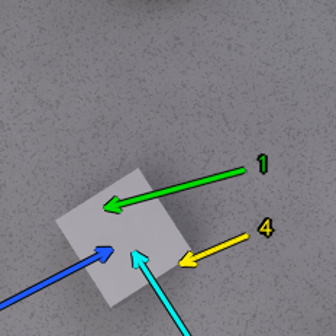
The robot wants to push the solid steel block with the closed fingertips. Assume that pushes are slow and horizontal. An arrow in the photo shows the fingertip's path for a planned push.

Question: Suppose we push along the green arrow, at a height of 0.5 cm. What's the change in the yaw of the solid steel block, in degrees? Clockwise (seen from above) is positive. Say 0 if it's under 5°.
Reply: -47
